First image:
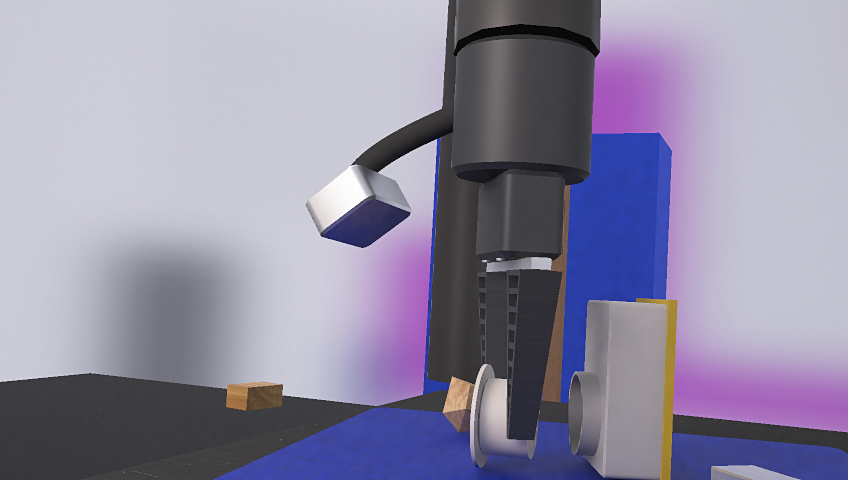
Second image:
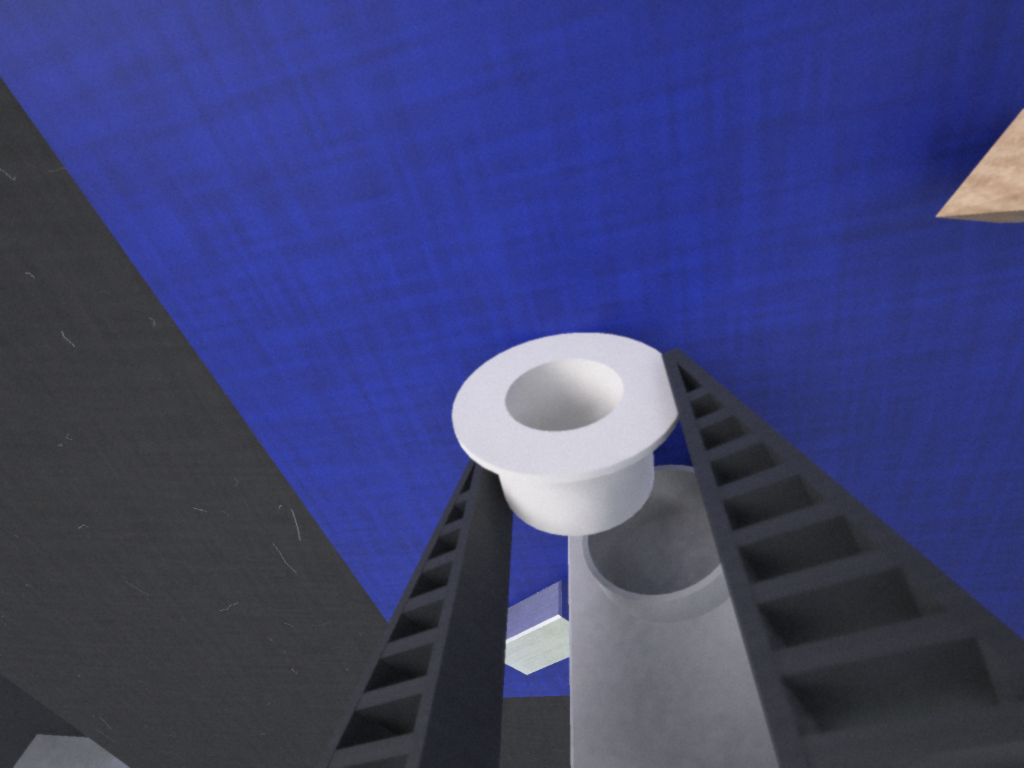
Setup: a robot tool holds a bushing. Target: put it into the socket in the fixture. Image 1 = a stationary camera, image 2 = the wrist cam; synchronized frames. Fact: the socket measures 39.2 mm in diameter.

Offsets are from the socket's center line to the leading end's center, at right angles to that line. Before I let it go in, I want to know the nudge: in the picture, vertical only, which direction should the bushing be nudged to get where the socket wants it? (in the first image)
Up

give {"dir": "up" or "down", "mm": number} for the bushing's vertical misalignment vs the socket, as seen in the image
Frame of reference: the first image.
{"dir": "down", "mm": 5.0}

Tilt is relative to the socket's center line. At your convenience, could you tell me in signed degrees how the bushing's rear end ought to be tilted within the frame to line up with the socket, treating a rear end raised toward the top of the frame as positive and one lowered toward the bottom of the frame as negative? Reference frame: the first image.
-2.4°

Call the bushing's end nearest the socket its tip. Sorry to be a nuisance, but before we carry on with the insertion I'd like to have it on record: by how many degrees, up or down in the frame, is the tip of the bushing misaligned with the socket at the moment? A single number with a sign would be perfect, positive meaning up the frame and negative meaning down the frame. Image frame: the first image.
-2.4°

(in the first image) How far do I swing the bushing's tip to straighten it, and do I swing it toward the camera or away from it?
16.1°, away from the camera

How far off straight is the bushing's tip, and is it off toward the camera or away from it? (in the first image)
16.1°, toward the camera

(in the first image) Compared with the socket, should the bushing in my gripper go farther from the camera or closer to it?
It should go farther from the camera.

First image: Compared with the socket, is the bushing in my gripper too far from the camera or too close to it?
It's too close to the camera.

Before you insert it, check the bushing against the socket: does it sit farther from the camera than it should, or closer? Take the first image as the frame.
Closer
